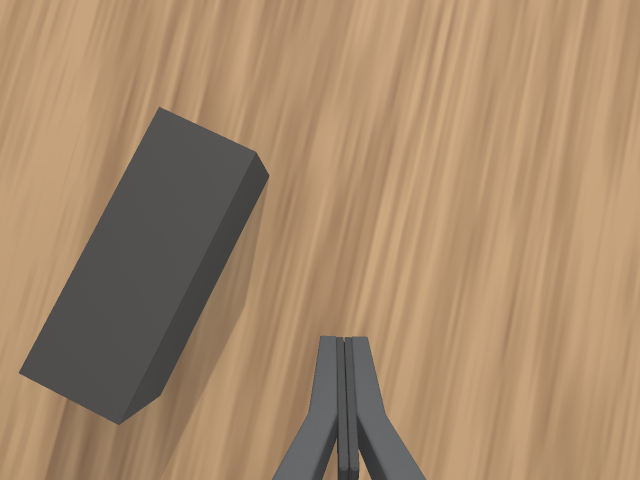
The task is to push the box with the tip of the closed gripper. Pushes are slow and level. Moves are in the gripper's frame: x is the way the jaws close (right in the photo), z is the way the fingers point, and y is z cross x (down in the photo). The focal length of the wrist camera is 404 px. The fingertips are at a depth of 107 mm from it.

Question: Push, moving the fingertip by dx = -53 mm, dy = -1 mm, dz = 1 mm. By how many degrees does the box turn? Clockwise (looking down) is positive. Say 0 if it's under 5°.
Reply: 21
